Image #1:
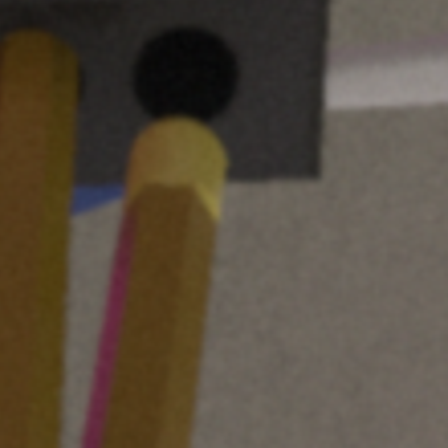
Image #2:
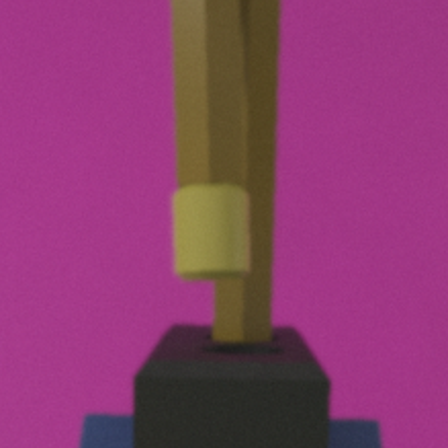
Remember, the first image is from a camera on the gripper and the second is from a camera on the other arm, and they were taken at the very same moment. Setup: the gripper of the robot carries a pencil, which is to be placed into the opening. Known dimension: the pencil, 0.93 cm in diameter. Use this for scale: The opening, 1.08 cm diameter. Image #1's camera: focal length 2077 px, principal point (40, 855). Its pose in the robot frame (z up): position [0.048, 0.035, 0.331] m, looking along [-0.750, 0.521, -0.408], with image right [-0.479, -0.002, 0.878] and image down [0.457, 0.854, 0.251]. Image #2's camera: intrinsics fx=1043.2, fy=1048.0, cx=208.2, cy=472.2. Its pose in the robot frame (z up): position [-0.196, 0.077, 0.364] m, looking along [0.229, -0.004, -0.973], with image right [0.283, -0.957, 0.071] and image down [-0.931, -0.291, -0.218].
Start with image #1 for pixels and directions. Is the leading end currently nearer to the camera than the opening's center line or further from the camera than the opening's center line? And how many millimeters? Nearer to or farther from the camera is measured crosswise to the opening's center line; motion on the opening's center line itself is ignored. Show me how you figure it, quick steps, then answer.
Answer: Image #1: leading end at (178, 157), opening at (185, 78)
Image #2: leading end at (212, 280), opening at (242, 349)
Let g be the gap along the axis, d the offset away from image #1's camera, and s the offset to the right in image #1
s ≈ -0.9 mm
In image #1 it looks 7.3 mm out along the axis: 0.45 g + 0.89 d = 7.3
In image #2 it looks 8.5 mm out along the axis: 0.99 g - 0.11 s = 8.5
Solving: g = 8.5 mm, d = 3.9 mm
So: further, 3.9 mm

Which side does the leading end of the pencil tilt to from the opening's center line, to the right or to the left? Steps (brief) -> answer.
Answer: Leading end at (178, 157)
30 mm back along its center line: (151, 339)
If it were straight, that would be at (182, 327)
The difference has a component of 31.8 px to the left
At about 11.24 px/mm, that's 31.8 / 11.24 = 2.8 mm
Its tail end leans asin(2.8 / 30) = 5° that way, so its leading end points to the right
So: right

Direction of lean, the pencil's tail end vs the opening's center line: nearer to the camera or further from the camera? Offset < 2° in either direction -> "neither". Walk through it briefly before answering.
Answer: If it were straight, the pencil would be seen about 28° from end-on
It's seen about 31° from end-on
Its tail end leans 31 - 28 = 3° further from the camera, so its leading end points nearer to the camera
So: further
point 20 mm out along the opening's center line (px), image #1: (188, 180)
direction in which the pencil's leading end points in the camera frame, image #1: [0.12, -0.76, 0.64]
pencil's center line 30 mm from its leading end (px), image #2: (206, 28)
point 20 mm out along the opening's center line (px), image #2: (246, 185)
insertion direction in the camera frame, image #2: [-0.02, 0.97, 0.22]
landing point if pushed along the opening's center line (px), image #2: (211, 348)
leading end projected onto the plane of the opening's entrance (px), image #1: (177, 115)

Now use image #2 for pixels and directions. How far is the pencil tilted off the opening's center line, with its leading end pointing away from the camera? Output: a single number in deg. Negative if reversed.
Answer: -5

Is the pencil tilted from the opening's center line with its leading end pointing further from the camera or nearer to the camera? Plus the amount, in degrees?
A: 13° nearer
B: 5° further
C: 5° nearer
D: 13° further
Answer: C
